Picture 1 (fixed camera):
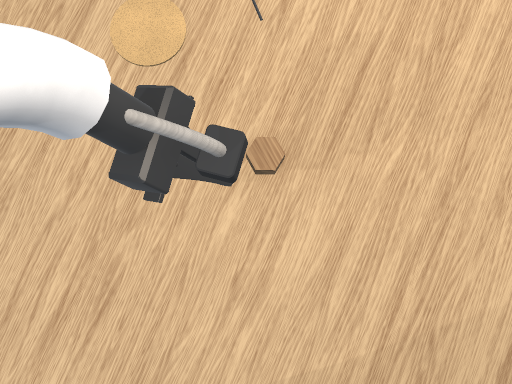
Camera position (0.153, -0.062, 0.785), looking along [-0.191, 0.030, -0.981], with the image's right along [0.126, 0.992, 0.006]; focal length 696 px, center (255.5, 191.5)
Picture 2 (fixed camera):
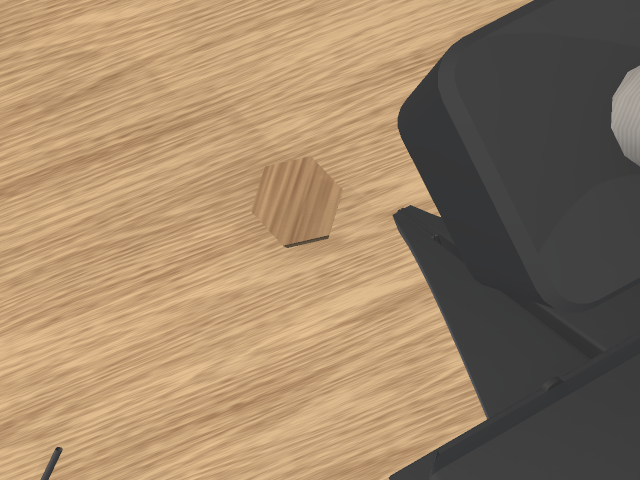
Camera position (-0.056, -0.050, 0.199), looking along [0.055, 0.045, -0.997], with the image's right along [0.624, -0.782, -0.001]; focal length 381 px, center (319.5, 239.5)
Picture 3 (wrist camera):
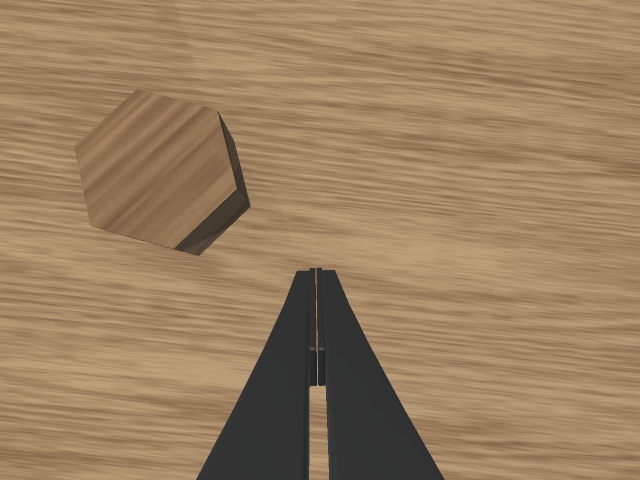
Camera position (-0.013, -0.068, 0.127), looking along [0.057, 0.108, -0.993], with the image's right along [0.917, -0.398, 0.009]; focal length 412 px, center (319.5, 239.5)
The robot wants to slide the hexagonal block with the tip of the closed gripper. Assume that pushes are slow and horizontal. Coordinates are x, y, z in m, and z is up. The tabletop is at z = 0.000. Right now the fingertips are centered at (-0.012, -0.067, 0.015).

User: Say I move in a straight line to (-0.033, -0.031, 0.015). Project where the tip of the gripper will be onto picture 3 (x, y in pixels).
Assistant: (193, 196)

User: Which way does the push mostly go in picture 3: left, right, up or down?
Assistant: left

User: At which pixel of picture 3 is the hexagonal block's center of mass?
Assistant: (170, 178)

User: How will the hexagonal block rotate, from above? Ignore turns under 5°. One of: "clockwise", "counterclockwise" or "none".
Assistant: none

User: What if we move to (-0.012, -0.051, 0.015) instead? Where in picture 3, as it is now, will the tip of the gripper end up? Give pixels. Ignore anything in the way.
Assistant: (293, 230)

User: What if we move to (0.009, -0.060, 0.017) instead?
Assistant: (376, 229)
